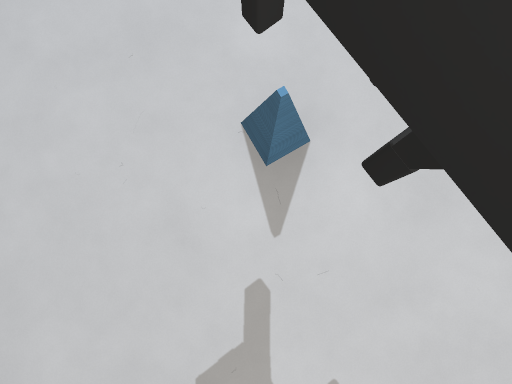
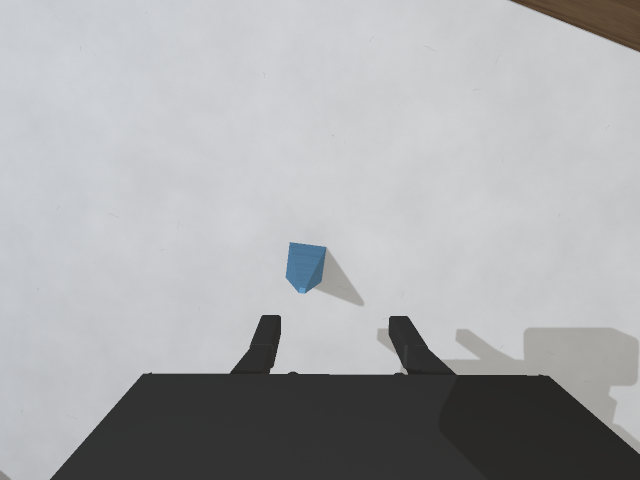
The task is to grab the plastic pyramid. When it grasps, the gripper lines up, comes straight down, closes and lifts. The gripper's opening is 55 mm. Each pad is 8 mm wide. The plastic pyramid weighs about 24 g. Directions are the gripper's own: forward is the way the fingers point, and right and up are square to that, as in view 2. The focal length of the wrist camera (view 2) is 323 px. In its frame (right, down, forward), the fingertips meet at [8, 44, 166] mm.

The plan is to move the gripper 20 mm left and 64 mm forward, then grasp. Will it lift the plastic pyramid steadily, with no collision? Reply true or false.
true
